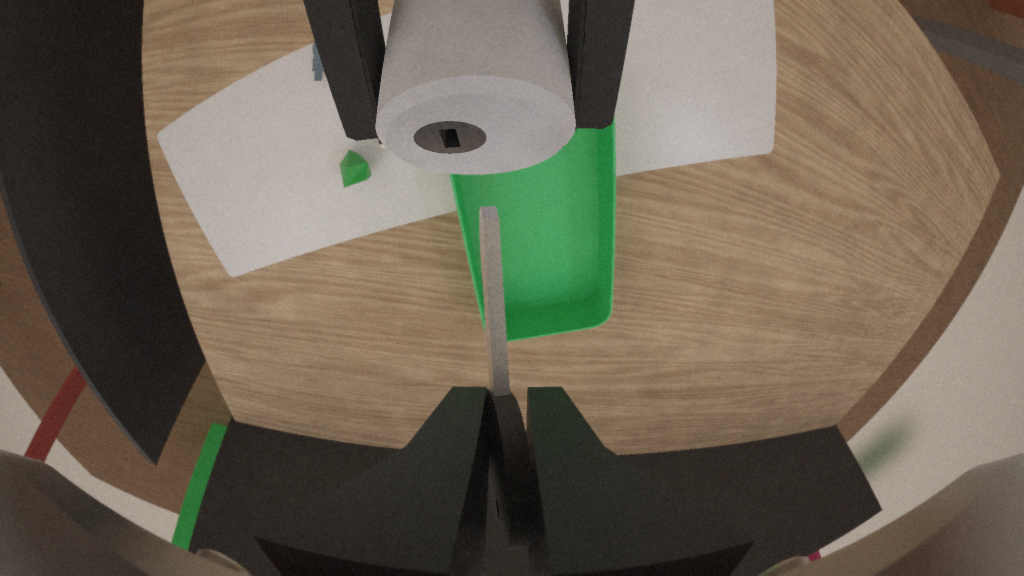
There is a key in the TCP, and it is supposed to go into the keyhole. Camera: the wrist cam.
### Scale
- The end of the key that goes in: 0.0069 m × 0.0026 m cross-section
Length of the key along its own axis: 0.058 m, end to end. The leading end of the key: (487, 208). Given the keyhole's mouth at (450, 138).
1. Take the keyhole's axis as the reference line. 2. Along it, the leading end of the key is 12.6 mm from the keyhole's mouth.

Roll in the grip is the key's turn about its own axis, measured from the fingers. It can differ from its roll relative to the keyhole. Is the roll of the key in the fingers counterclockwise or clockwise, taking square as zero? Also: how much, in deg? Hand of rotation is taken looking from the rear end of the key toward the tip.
clockwise, 11°
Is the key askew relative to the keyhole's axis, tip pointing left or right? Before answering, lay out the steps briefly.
Tip at (487, 208)
50 mm back along its center line: (506, 493)
If it were straight, that would be at (496, 494)
The difference has a component of 9.7 px right
At about 5.7 px/mm, that's 9.7 / 5.7 = 1.7 mm
Its rear end leans asin(1.7 / 50) = 2° that way, so its tip points left
So: left
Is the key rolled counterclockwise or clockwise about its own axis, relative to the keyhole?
clockwise
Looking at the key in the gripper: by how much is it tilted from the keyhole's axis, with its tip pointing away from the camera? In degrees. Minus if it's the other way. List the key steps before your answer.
If it were straight, the key would be seen about 73° from end-on
It's seen about 73° from end-on
Its rear end leans 73 - 73 = 0°
So: 0
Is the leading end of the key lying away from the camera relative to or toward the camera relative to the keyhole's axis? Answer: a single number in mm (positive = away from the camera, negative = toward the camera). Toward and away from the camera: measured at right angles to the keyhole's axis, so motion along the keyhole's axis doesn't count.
1.7
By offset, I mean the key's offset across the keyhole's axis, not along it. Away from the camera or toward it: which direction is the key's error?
Away from the camera.
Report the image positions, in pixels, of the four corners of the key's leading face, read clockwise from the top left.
(480, 206), (495, 206), (494, 209), (479, 209)
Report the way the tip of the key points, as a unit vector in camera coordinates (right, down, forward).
[-0.06, -0.99, 0.08]
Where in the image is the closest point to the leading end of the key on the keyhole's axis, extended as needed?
(449, 205)
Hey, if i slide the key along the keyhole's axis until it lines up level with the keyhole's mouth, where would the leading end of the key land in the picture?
(486, 142)
